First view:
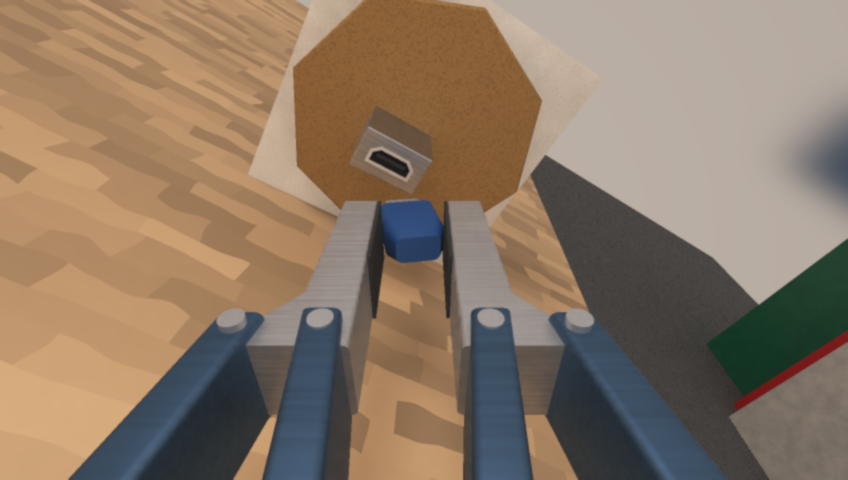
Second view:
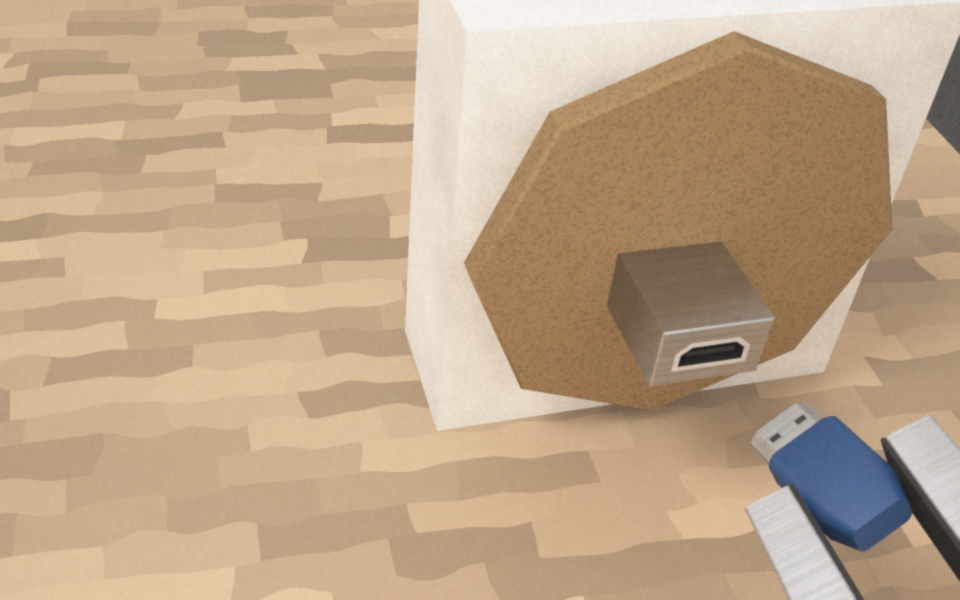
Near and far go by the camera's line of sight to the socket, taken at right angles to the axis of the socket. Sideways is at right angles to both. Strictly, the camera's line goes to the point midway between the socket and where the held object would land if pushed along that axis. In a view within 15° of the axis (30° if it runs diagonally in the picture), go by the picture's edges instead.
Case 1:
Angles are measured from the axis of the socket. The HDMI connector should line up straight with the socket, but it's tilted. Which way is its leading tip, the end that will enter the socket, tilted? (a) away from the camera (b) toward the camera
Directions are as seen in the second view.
a
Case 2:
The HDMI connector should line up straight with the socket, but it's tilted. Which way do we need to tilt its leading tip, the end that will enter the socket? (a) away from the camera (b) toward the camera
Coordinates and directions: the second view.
b
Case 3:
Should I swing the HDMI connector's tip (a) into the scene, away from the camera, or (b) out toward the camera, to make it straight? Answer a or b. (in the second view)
b
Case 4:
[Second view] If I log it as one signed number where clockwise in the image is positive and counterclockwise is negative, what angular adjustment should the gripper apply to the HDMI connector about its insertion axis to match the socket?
29.8°
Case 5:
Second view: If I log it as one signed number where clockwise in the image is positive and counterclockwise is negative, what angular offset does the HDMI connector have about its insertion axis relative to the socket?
-29.8°
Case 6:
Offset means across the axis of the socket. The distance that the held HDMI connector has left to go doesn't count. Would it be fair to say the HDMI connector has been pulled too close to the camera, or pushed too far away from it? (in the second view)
pushed
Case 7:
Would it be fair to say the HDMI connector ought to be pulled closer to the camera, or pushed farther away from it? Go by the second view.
pulled
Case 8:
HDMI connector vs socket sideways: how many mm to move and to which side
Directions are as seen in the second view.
4 mm, left
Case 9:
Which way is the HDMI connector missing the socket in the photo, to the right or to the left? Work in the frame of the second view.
It's missing it to the right.
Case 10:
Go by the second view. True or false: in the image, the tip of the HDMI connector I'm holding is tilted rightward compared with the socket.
False
